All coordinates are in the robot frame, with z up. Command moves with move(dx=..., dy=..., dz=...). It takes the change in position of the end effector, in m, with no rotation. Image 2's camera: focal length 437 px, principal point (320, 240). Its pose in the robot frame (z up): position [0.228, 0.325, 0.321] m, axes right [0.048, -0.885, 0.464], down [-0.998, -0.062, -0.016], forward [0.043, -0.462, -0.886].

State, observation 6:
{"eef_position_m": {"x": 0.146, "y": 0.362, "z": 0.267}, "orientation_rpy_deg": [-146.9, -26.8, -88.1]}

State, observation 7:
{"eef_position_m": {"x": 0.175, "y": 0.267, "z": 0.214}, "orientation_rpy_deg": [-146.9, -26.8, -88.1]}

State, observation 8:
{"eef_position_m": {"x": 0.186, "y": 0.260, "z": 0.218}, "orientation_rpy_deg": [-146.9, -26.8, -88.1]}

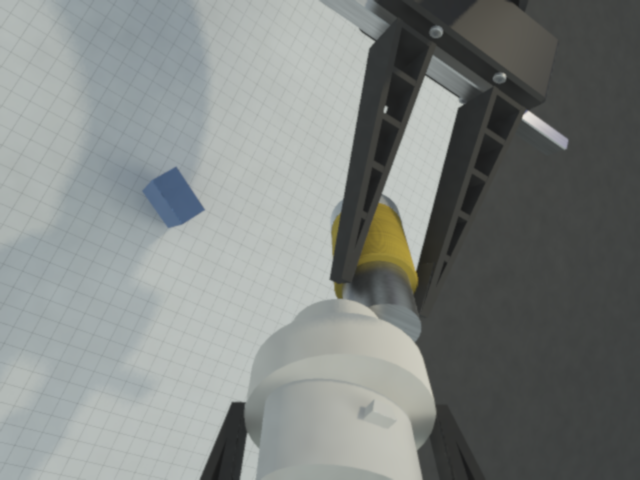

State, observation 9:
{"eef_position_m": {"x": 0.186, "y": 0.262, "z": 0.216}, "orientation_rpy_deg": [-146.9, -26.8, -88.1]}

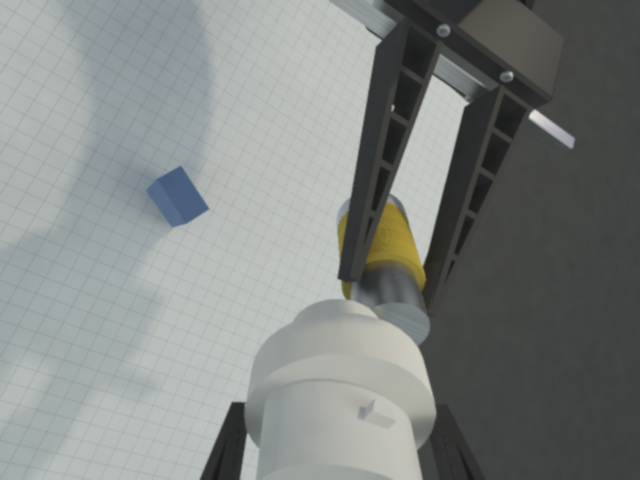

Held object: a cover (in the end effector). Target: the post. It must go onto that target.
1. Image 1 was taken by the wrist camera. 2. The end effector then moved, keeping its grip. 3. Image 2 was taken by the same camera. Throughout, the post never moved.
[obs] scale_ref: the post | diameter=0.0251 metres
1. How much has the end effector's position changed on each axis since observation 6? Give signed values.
{"x": 0.040, "y": -0.100, "z": -0.051}
